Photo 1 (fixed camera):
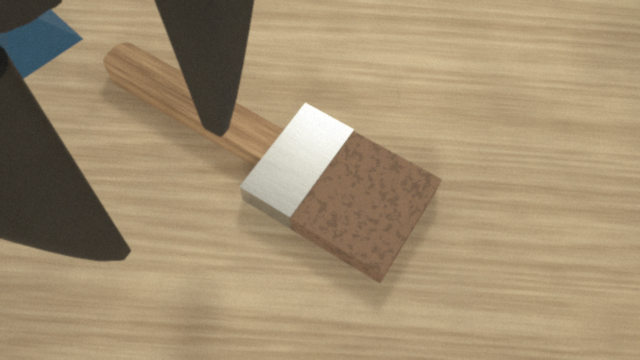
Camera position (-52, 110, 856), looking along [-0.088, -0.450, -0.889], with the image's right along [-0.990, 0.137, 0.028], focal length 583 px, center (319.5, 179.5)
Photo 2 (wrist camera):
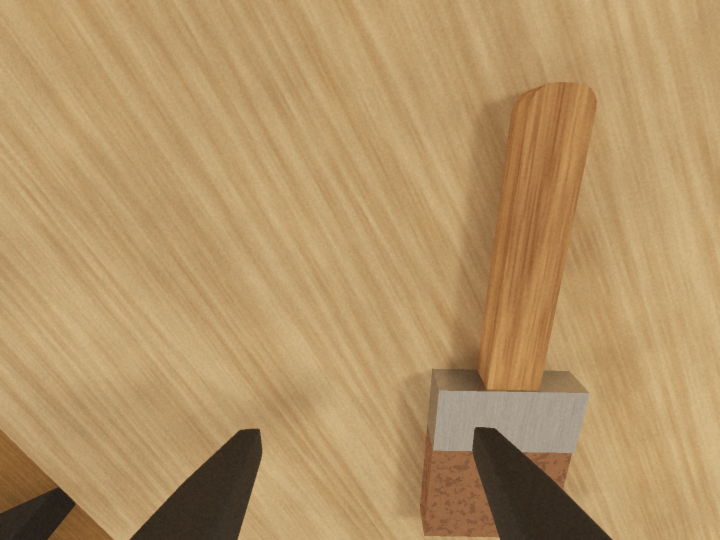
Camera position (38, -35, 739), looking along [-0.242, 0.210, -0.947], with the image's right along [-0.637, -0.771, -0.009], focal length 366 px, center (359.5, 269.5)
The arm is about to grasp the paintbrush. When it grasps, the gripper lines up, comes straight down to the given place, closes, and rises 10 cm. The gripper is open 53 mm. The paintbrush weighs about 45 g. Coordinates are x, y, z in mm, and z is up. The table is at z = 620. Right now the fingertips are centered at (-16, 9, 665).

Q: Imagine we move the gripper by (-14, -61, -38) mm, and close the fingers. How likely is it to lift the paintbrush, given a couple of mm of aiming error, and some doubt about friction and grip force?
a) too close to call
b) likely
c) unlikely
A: b
